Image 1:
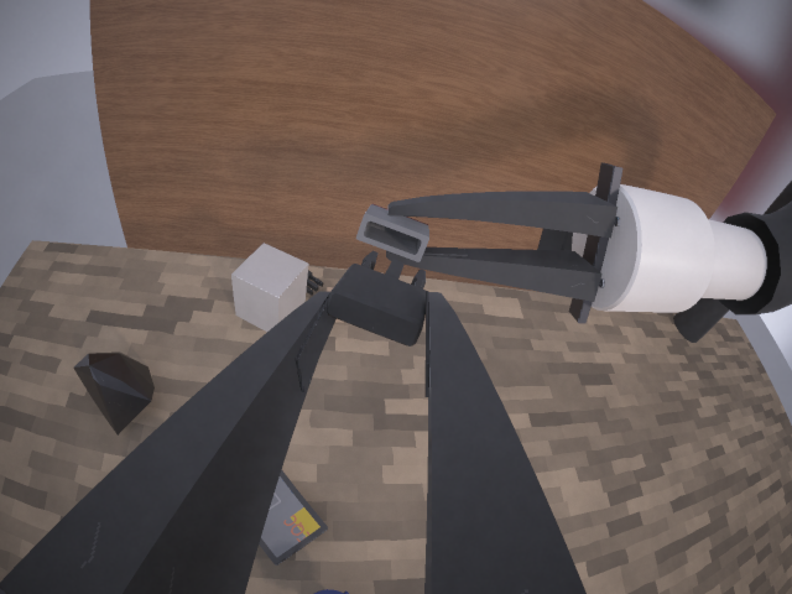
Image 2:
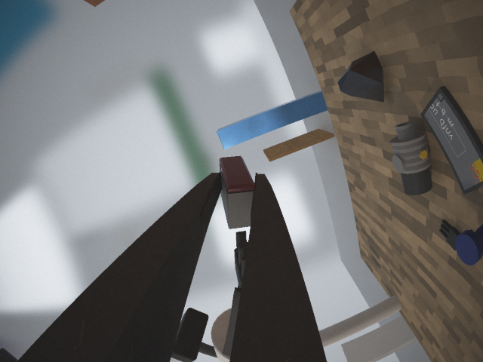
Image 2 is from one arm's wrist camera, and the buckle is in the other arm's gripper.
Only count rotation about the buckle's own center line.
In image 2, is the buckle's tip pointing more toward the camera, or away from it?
Toward
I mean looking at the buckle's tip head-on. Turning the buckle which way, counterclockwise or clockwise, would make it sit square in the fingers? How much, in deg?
20° clockwise
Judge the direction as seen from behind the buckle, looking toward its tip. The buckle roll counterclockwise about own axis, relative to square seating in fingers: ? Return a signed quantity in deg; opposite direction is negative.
-20
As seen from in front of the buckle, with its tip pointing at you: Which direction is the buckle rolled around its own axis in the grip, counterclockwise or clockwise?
Counterclockwise
